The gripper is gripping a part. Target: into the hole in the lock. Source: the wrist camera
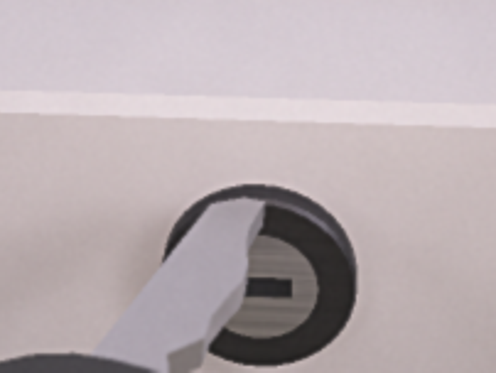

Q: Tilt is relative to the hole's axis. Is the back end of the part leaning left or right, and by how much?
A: Left, 14°

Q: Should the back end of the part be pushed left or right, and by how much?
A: Right, 14°

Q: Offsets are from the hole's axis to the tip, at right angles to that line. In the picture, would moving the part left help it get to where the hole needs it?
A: No

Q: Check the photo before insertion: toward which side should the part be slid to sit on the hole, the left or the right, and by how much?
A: The right, 1.5 mm

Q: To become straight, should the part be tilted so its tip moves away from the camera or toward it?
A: It should be tilted so its tip moves toward the camera.

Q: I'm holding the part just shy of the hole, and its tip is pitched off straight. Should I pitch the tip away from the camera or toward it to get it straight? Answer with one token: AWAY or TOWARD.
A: TOWARD

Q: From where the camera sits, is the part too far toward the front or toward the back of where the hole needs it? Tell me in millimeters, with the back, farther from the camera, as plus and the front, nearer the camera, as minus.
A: -13.0 mm

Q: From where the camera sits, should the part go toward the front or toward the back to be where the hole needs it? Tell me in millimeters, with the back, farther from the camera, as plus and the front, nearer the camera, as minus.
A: +13.0 mm
